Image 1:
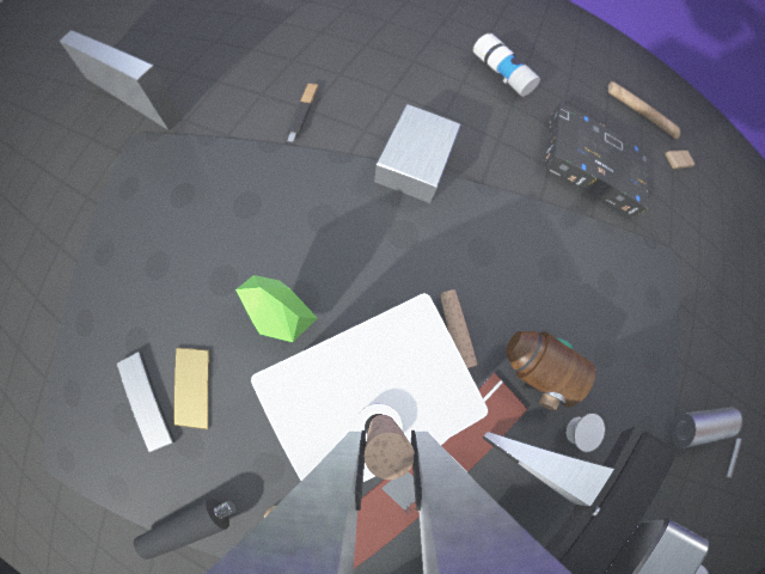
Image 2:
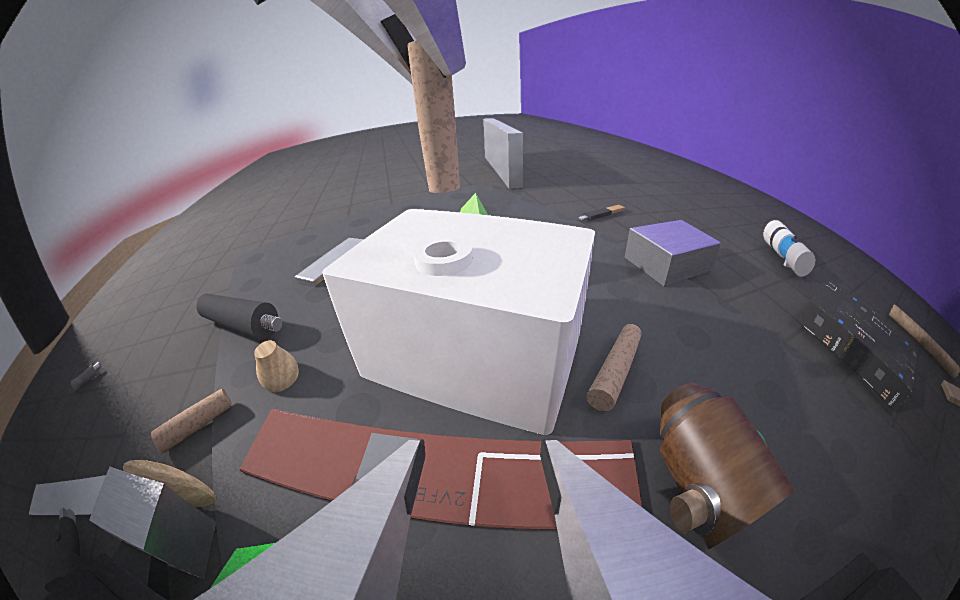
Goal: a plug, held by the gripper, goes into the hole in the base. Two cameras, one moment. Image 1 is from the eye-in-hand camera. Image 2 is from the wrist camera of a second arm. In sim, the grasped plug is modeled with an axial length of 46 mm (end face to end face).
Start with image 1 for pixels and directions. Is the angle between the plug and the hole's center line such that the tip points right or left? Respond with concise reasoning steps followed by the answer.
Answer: Tip at (383, 427)
30 mm back along its center line: (386, 443)
If it were straight, that would be at (392, 443)
The difference has a component of 5.4 px left
At about 3.62 px/mm, that's 5.4 / 3.62 = 1.5 mm
Its rear end leans asin(1.5 / 30) = 3° that way, so its tip points right
Final answer: right

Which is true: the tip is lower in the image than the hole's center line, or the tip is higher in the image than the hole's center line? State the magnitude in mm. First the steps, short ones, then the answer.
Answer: Tip at (383, 427), hole at (378, 427)
Gap along the axis ≈ 20.2 mm
Pushed straight in, it lands at (379, 420)
Its miss has a component of 7.1 px up in the image
Scale that way ≈ 2.35 px/mm
Offset = 7.1 / 2.35 = 3.0 mm
Final answer: higher, 3.0 mm
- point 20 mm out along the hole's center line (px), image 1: (382, 435)
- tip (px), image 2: (444, 188)
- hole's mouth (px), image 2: (442, 249)
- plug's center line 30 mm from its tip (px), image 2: (433, 92)
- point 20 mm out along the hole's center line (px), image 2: (436, 191)
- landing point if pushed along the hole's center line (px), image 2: (450, 246)

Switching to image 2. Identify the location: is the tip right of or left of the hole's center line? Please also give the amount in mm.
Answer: right, 2.6 mm
